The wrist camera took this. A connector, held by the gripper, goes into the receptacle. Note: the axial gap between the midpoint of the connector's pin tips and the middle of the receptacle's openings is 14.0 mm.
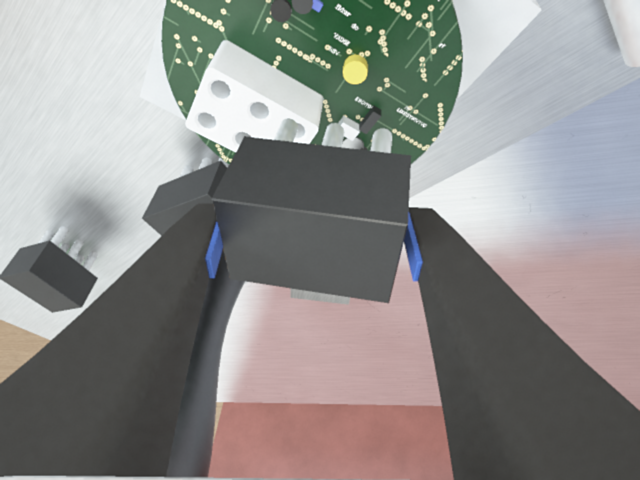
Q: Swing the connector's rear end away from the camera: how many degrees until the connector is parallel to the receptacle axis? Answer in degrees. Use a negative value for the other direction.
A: +1

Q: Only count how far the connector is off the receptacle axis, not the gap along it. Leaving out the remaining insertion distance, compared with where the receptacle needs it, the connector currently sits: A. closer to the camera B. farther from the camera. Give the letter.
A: A

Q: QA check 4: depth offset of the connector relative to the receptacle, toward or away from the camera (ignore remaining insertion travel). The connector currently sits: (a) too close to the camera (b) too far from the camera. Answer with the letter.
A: a

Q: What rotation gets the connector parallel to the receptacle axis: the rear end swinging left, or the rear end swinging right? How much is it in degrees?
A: 5° right

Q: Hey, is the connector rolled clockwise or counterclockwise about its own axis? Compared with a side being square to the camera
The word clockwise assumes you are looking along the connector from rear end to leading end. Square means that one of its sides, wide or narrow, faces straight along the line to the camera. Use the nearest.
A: counterclockwise

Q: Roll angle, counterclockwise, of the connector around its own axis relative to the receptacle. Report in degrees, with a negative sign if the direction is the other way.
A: +29

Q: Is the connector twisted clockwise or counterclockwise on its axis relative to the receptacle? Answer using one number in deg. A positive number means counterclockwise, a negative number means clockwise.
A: +29
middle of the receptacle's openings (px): [251, 127]
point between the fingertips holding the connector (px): [315, 213]
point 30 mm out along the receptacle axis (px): [226, 195]
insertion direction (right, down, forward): [0.10, -0.75, 0.65]
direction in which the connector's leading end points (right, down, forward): [0.17, -0.72, 0.67]
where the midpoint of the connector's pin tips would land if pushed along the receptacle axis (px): [338, 121]
